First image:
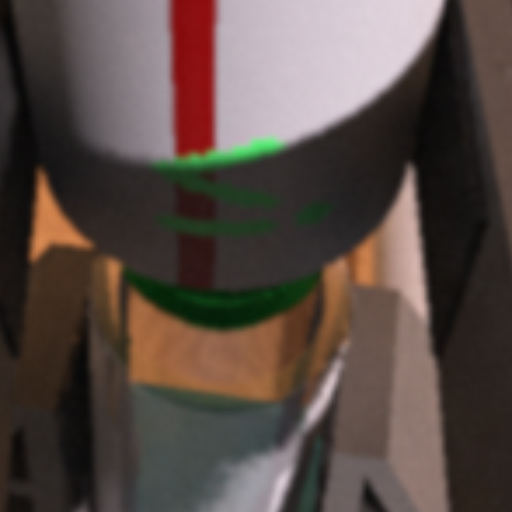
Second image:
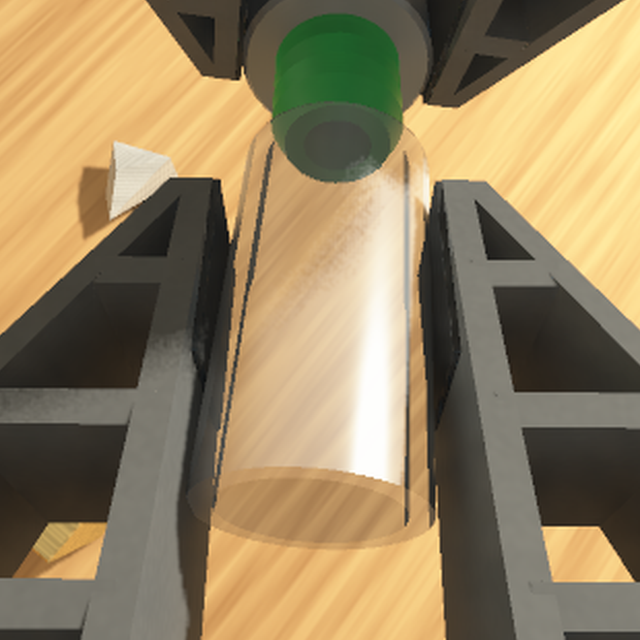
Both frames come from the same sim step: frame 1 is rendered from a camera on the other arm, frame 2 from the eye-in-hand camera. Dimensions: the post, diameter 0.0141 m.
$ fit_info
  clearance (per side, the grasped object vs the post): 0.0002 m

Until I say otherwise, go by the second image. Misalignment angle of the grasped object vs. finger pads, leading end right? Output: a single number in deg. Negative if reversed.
+3
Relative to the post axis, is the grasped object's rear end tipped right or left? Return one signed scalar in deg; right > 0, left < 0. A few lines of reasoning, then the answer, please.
Leading end at (337, 170)
30 mm back along its center line: (315, 452)
If it were straight, that would be at (337, 452)
The difference has a component of 22.9 px left
At about 12.98 px/mm, that's 22.9 / 12.98 = 1.8 mm
Its rear end leans asin(1.8 / 30) = 3° that way, so its leading end points right
=> -3
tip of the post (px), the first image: (222, 260)
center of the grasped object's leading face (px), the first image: (222, 289)
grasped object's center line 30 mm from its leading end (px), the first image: (199, 472)
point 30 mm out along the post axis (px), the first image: (219, 458)
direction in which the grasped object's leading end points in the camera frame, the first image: [0.07, -0.64, -0.76]
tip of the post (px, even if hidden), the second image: (337, 146)
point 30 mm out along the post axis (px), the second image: (338, 411)
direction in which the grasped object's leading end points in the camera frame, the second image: [0.06, -0.82, 0.57]
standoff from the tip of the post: 3.5 mm
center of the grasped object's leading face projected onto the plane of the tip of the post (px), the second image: (337, 146)
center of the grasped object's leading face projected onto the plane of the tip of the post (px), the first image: (222, 260)
